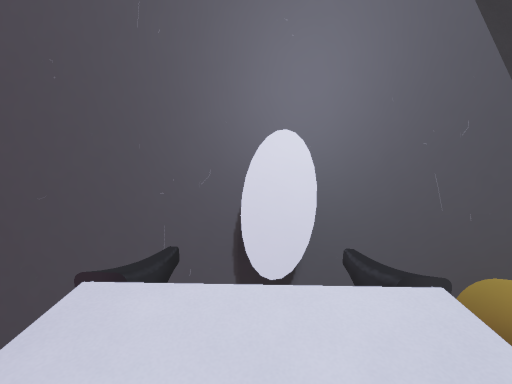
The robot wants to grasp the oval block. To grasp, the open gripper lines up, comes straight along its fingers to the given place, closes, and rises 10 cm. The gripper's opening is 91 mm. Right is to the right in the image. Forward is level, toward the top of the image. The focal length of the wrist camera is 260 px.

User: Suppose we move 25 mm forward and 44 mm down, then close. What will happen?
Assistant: It's held firmly, and lifts cleanly.
